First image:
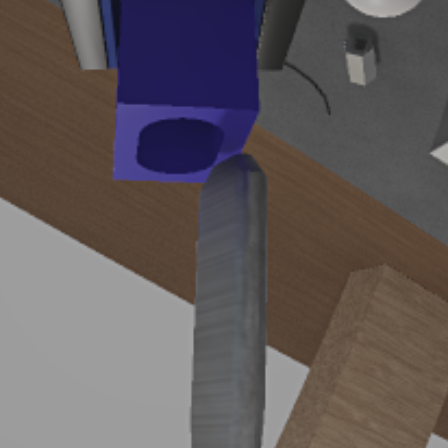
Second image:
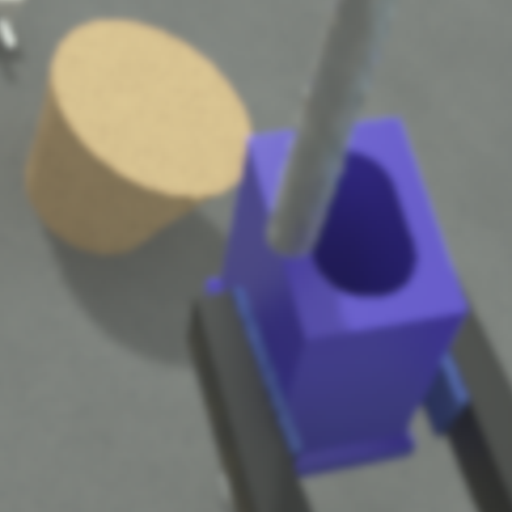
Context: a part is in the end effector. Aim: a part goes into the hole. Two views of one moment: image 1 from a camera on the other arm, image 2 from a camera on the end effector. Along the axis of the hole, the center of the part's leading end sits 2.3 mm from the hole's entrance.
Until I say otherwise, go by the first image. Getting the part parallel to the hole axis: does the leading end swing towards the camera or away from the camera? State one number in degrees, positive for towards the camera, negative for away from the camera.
0
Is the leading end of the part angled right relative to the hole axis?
yes
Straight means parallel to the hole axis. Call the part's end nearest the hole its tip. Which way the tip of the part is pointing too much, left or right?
It points too much to the right.
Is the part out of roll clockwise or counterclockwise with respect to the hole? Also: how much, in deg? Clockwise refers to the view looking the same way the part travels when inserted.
26° clockwise
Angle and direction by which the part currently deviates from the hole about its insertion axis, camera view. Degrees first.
26° clockwise
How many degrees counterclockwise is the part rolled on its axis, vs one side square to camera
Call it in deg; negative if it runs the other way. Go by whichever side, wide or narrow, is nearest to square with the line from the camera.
-35
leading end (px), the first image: (232, 162)
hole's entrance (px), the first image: (178, 148)
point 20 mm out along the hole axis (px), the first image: (178, 271)
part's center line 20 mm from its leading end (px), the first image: (230, 287)
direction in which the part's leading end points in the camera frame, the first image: [0.05, -0.95, 0.32]
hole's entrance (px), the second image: (355, 221)
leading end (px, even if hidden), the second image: (291, 225)
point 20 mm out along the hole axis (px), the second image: (386, 124)
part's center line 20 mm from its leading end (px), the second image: (324, 124)
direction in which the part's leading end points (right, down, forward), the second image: [-0.25, 0.49, 0.84]
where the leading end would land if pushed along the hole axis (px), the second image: (288, 235)
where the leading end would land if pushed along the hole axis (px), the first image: (232, 149)
